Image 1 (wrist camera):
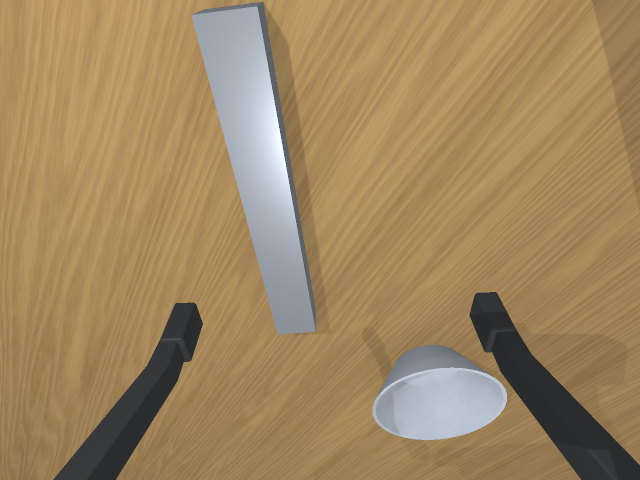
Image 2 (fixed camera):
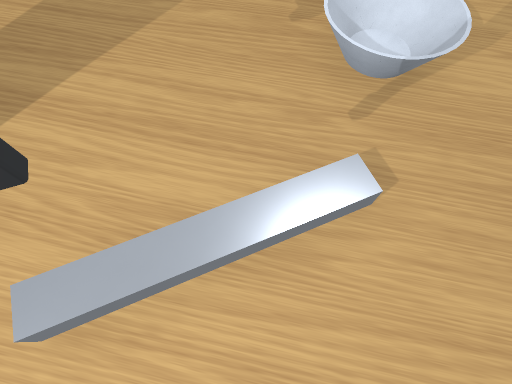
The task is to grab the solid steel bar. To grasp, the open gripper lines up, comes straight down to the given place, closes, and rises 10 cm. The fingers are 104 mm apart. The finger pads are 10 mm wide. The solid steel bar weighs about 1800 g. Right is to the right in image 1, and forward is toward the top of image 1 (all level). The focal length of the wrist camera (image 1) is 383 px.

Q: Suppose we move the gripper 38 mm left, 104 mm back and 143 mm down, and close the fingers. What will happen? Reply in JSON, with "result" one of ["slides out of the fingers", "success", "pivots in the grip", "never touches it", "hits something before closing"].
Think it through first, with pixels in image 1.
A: Open fingertips: (221, 270) and (343, 266)
Their height above the table: 12 mm
Way in: clear.
The fingers overlap it by 13 mm from their tips.
Width at the pads: 35 mm
Once gripped, the pads press on it head-on.
Weight: about 1800 g
Center of mass: (272, 207), 61 mm horizontally from the middle of where it's gripped
That's more twist than the pads can resist.
Answer: {"result": "pivots in the grip"}
